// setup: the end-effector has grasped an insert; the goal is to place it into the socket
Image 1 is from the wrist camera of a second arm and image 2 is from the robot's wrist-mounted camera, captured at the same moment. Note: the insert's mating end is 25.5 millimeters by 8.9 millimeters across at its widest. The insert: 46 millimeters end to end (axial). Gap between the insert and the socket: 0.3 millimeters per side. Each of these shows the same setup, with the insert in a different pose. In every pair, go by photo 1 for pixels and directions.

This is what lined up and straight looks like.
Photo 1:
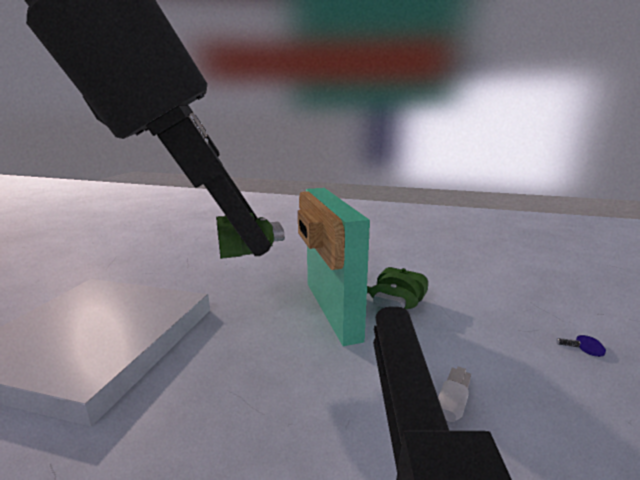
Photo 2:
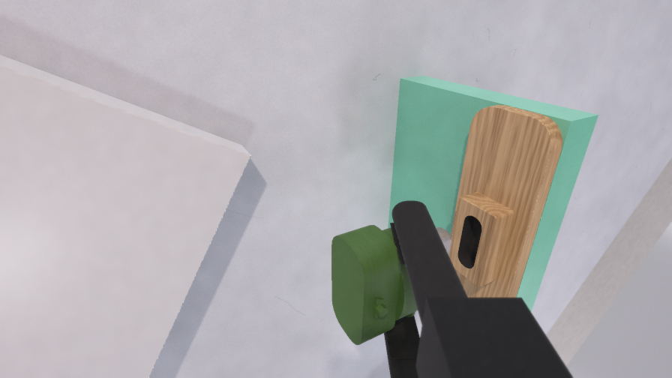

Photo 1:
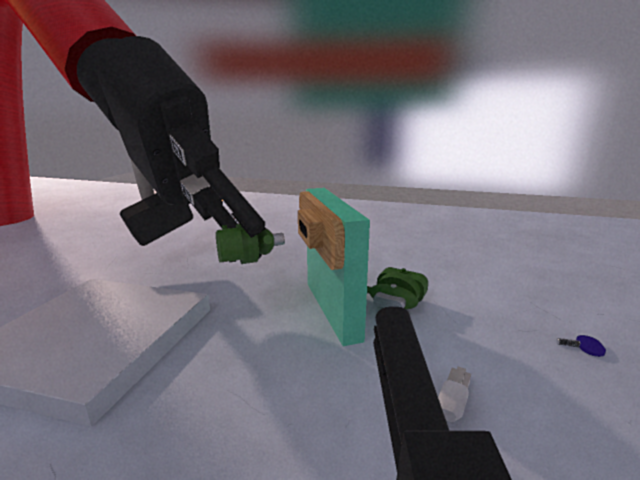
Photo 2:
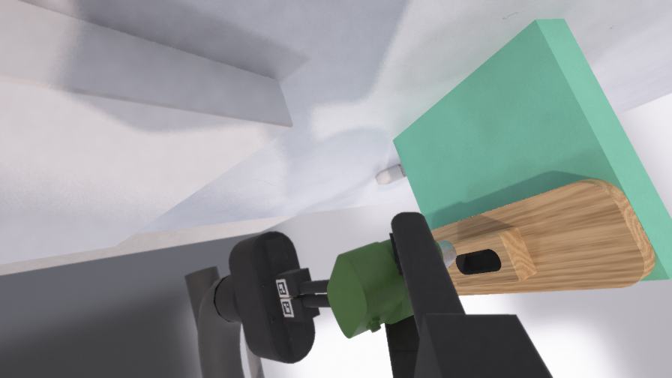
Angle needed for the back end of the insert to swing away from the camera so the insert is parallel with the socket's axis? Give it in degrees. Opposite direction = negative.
3
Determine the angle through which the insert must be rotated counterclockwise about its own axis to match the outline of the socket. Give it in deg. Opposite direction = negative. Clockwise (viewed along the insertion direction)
-22
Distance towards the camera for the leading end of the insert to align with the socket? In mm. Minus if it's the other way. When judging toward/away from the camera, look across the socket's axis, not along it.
2.1
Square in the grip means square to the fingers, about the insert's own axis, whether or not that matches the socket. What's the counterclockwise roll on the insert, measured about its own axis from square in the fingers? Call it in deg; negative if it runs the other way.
-25
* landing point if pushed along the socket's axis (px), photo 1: (303, 236)
